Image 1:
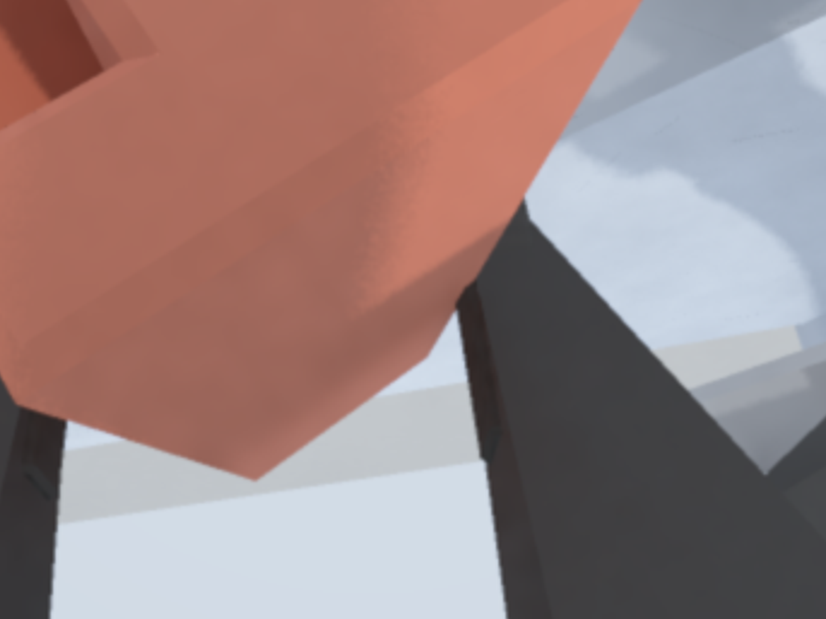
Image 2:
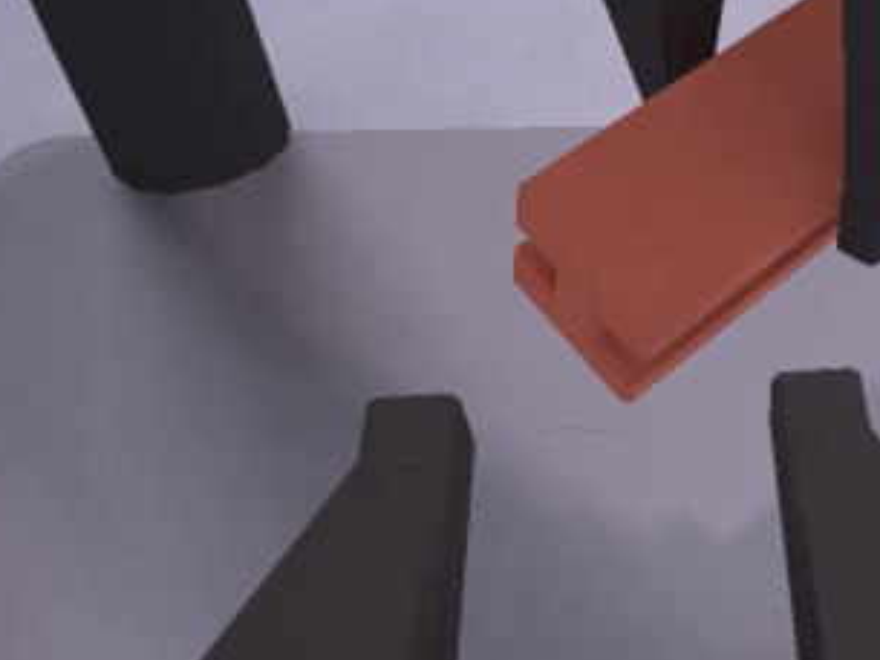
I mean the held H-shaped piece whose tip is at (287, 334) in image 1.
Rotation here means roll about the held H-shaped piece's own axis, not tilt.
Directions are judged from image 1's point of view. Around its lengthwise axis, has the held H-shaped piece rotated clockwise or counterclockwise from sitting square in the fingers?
counterclockwise
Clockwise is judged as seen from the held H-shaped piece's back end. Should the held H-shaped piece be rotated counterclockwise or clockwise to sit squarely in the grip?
clockwise
